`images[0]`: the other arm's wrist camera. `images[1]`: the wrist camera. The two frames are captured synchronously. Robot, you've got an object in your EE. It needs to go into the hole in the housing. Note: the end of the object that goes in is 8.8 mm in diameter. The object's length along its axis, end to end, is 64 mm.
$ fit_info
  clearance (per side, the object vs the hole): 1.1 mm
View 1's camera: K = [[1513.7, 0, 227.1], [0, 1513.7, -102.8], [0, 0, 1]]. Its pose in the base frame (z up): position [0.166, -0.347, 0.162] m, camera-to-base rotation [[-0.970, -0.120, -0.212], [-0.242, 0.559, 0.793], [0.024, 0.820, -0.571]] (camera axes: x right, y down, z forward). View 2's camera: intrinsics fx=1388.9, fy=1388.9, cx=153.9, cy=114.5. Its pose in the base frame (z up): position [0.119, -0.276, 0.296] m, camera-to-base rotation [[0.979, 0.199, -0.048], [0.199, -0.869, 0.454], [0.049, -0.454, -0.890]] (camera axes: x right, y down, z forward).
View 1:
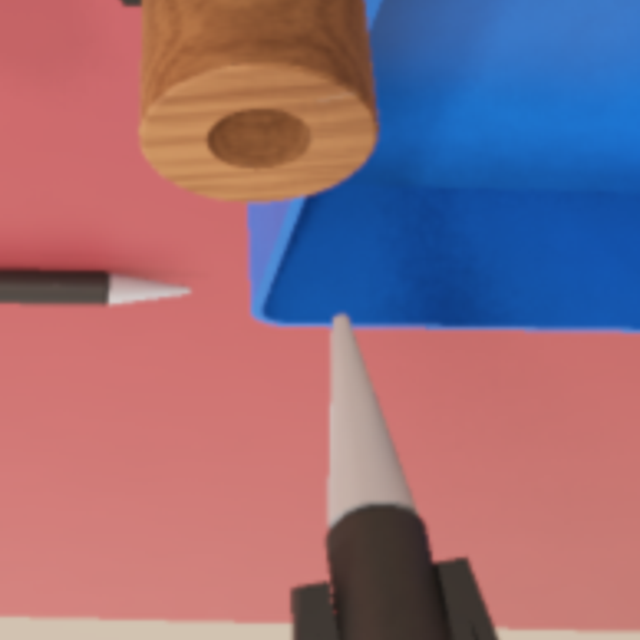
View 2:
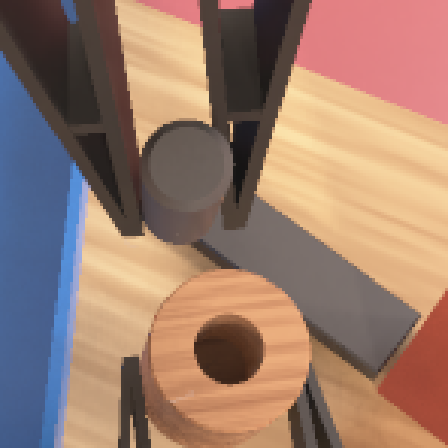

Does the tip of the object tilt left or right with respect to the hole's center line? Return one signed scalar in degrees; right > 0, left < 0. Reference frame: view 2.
3
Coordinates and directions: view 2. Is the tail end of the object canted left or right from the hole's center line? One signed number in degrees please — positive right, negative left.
-3
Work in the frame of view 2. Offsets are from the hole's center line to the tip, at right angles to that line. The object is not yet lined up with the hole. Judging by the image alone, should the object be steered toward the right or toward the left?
Toward the right
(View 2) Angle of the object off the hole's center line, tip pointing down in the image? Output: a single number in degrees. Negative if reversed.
-8
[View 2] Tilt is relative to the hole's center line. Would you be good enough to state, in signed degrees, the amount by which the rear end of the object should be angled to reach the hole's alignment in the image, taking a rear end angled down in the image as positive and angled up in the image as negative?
-8°
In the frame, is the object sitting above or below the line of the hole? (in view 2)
Above
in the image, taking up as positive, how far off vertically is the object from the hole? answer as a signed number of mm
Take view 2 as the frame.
+16.1 mm
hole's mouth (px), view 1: (259, 139)
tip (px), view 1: (340, 320)
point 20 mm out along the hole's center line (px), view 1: (266, 316)
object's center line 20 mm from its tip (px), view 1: (369, 495)
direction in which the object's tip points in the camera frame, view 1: [-0.08, -0.62, 0.78]
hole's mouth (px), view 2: (229, 349)
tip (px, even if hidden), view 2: (175, 226)
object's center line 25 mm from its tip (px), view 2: (179, 207)
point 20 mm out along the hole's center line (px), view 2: (245, 326)
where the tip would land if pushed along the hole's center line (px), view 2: (169, 244)
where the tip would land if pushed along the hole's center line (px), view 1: (333, 222)
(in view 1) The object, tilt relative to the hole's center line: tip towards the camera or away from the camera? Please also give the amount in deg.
8 degrees away
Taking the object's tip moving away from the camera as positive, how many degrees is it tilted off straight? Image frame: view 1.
8°
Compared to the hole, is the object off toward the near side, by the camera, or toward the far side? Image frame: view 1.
Toward the far side, 16.9 mm.
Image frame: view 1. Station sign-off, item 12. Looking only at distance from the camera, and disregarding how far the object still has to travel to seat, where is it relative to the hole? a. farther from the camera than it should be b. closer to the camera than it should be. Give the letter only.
a
